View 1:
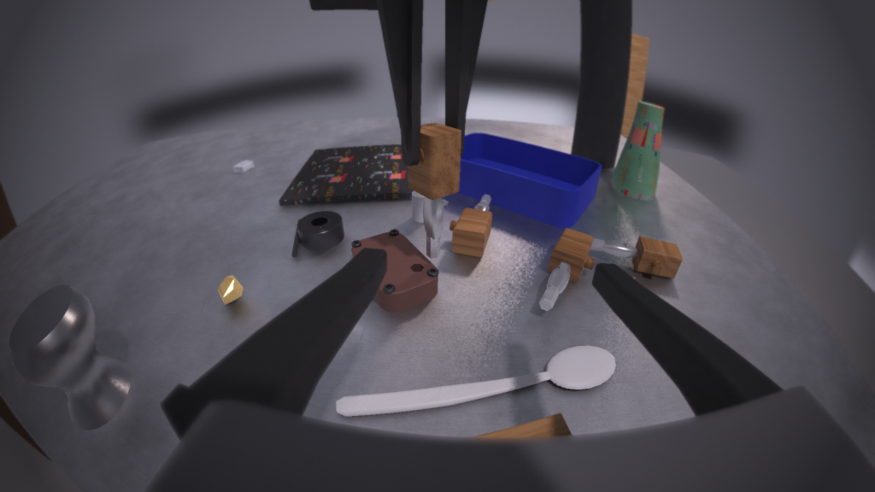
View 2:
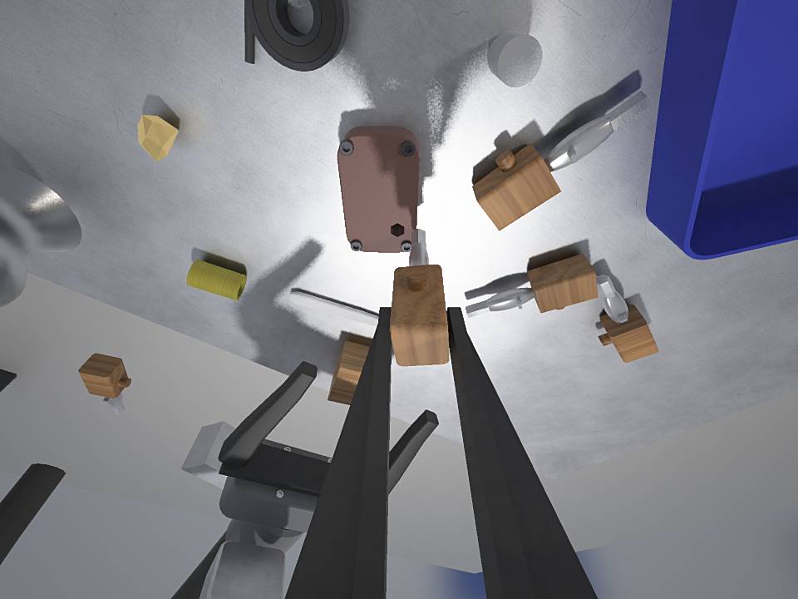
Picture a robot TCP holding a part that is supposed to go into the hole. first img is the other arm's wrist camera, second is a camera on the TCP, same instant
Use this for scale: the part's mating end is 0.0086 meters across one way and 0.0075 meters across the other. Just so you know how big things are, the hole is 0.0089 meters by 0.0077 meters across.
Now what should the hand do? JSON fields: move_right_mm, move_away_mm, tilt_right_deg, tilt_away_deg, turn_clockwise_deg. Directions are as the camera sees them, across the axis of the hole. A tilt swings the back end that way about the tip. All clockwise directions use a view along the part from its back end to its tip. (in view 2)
{"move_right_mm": -11.9, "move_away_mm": 0.5, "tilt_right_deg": 0, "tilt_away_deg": 0, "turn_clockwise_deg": 7}
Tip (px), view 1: (433, 254)
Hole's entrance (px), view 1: (417, 267)
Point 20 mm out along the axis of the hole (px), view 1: (416, 240)
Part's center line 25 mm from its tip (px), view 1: (433, 219)
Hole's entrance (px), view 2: (397, 230)
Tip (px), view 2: (418, 234)
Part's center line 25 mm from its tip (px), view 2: (419, 261)
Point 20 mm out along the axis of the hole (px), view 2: (395, 249)
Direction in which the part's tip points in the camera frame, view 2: [0.04, -0.66, 0.75]
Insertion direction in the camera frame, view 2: [0.04, -0.66, 0.75]
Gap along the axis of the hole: 5 mm
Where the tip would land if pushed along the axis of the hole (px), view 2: (418, 229)
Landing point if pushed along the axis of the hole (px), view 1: (433, 261)
